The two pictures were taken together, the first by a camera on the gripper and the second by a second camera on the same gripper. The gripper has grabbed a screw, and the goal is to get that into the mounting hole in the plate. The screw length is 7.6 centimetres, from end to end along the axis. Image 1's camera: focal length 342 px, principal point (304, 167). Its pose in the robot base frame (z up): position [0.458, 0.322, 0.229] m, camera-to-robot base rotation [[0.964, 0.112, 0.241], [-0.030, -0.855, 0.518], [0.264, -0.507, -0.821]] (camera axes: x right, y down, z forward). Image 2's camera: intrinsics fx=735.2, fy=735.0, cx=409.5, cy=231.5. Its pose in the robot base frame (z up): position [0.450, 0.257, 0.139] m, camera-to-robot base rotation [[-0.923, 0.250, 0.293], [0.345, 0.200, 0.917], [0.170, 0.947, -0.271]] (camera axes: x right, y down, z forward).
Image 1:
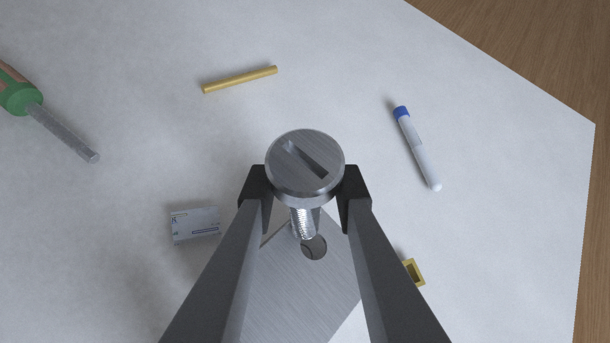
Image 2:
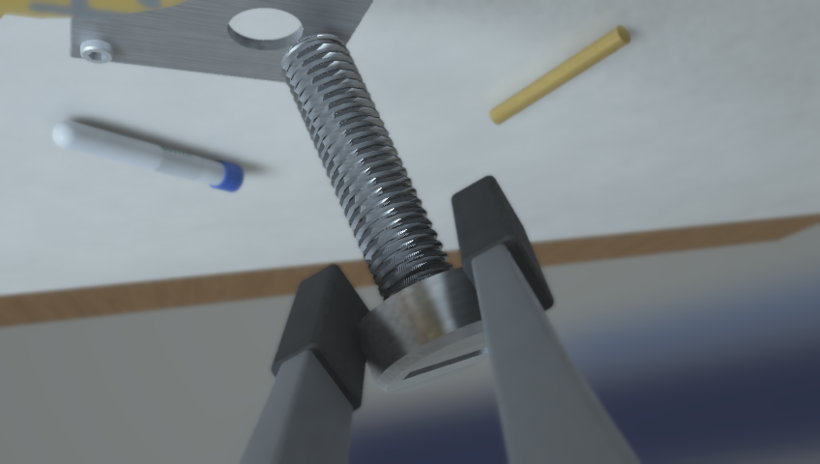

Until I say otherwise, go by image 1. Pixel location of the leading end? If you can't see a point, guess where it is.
(304, 226)
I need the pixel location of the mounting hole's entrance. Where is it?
(313, 245)
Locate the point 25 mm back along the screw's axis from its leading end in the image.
(304, 210)
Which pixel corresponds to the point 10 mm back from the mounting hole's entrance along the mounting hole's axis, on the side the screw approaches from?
(320, 241)
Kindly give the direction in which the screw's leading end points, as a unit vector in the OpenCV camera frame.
[0.00, 0.48, 0.87]
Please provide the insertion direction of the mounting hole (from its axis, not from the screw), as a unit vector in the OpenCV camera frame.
[-0.32, 0.46, 0.83]
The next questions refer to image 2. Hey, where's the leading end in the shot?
(313, 57)
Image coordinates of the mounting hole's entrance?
(265, 30)
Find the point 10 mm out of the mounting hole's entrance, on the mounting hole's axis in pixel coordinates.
(267, 70)
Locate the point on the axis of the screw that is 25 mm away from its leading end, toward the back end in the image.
(353, 144)
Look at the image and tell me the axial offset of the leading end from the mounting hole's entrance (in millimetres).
3.8
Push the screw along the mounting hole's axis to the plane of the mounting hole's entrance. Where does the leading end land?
(312, 42)
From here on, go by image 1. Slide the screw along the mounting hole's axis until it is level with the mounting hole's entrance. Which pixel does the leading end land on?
(302, 229)
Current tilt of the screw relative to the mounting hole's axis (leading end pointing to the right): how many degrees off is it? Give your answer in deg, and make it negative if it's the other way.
+18.4
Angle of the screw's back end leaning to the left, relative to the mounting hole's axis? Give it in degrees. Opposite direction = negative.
+18.4
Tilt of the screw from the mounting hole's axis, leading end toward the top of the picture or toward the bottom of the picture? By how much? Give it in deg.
0.3° down
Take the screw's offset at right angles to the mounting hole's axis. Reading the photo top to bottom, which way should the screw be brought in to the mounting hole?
Toward the bottom
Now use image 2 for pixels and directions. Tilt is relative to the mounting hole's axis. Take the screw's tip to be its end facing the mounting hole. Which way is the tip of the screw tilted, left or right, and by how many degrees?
Left, 16.5 degrees
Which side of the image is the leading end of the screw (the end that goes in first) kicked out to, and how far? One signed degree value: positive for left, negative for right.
16.5°
